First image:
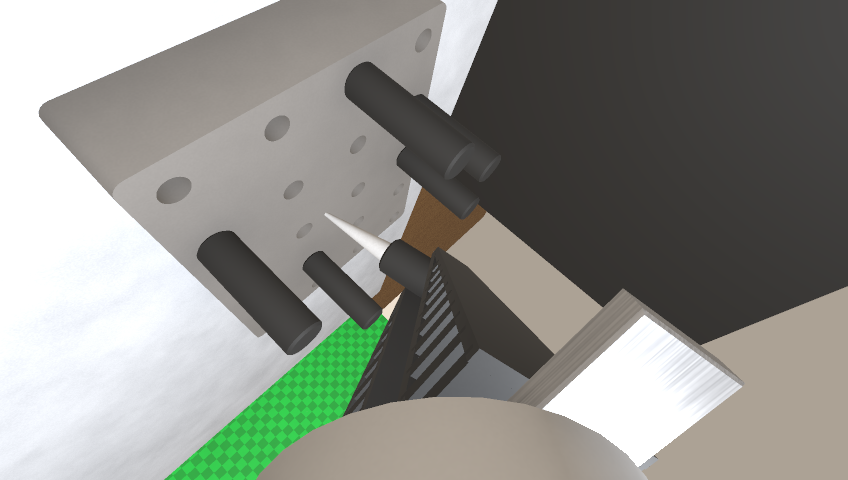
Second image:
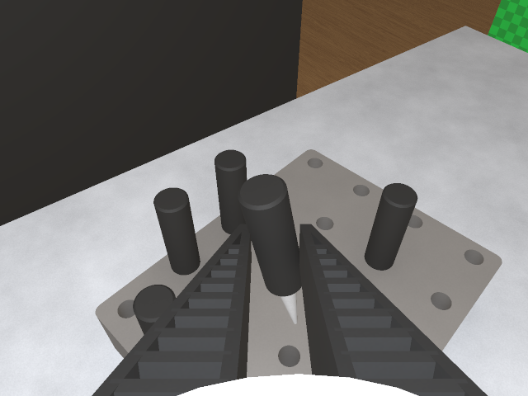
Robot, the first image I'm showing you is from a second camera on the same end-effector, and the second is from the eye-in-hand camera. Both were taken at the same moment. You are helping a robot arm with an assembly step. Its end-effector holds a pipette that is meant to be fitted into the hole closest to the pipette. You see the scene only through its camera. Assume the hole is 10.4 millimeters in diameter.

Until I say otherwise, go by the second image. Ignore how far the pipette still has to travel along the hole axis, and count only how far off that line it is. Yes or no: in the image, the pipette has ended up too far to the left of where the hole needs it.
No

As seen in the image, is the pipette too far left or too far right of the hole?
Too far right

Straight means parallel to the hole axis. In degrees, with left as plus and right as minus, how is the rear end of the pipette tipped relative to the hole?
+10°

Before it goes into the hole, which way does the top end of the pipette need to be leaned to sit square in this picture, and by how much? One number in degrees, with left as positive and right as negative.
-10°

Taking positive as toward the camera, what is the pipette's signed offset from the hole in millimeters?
-10.3 mm

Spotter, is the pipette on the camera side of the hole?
No
